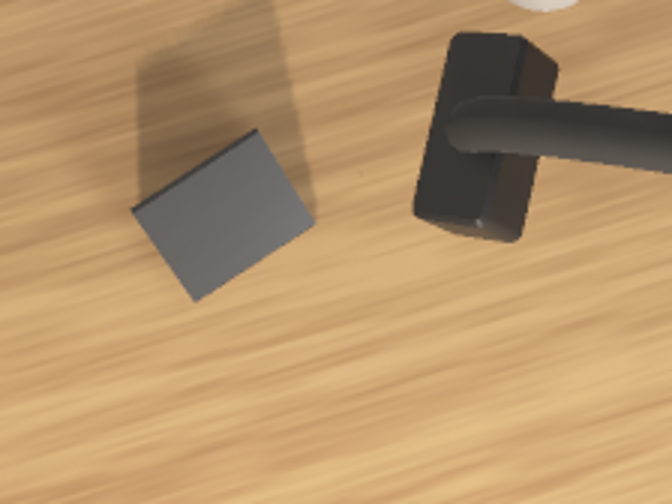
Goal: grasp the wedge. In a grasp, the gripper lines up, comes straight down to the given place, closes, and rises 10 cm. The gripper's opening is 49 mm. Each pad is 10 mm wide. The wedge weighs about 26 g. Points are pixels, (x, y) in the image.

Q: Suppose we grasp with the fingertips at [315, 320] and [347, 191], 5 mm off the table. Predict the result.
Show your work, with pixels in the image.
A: Way in: clear.
Between the pads: nothing. They close 7 mm to the side of it.
Answer: The fingers miss it, and close on air.
